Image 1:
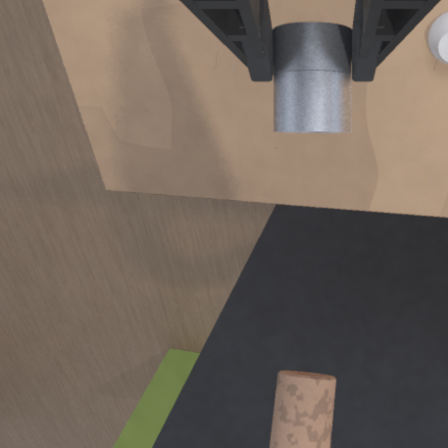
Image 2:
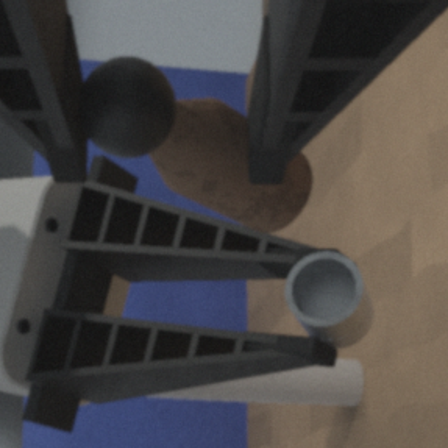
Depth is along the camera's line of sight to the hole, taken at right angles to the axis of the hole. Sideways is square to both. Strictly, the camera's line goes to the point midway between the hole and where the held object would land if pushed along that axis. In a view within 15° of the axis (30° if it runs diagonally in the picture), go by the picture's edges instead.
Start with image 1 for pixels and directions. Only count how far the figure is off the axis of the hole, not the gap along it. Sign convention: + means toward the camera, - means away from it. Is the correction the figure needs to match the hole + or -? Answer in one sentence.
The correction is +.
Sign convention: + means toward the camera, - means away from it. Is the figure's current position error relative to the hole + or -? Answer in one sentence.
The error is -.
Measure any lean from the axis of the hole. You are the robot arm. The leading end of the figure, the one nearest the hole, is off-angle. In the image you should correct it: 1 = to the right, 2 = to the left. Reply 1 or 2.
2
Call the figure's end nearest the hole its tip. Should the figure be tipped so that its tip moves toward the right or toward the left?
Its tip should move toward the left.
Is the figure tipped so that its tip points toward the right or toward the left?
Its tip points toward the right.
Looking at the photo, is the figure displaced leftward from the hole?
Yes
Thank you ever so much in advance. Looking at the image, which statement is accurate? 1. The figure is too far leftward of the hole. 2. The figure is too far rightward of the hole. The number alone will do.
1
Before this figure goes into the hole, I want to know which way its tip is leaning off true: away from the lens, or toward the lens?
Away from the lens
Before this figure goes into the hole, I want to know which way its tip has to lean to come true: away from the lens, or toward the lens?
Toward the lens
